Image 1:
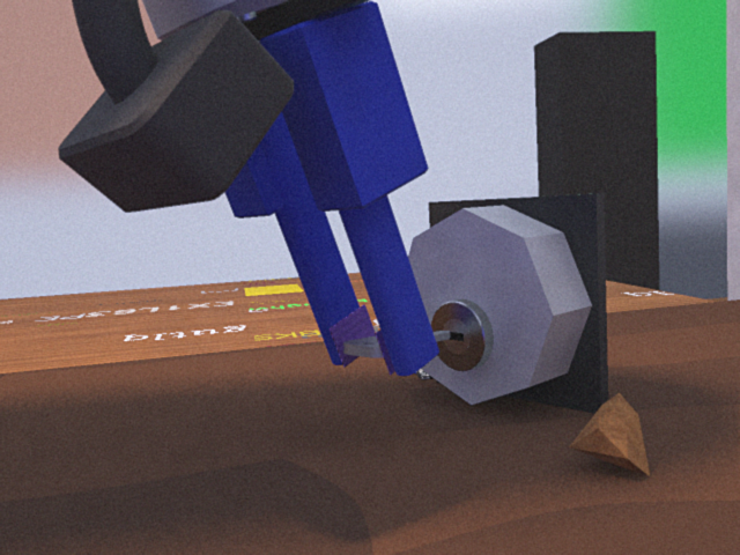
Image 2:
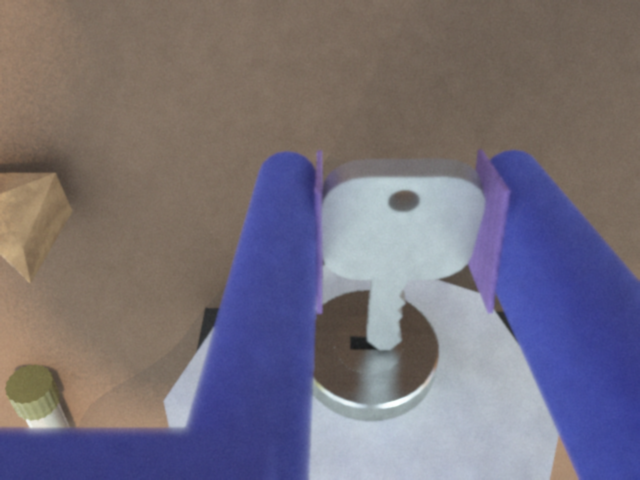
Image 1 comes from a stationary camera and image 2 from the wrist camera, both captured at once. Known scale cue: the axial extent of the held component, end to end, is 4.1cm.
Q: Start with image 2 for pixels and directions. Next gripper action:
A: Tilt the held component's back end 2° to the far side, pivoting on its tip. Move the held component 2.6 mm left and 0.6 mm to the far side. Then guide it straight in.
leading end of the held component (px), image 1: [448, 333]
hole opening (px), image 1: [456, 336]
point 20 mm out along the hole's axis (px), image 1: [415, 346]
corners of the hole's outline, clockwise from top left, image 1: [448, 331], [463, 333], [463, 341], [448, 339]
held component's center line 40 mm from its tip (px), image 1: [360, 350]
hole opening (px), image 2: [369, 343]
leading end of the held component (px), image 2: [384, 344]
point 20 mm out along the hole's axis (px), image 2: [373, 269]
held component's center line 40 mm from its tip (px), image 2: [405, 175]
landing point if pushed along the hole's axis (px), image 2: [383, 347]
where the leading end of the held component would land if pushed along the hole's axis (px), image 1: [450, 333]
